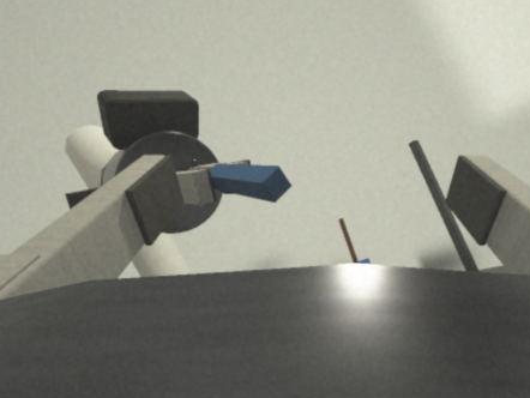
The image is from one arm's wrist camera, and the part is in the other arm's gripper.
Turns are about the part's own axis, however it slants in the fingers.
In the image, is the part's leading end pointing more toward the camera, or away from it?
toward

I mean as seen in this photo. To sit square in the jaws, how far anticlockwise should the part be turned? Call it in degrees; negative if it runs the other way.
-28

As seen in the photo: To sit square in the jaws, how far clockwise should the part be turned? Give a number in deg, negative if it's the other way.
28
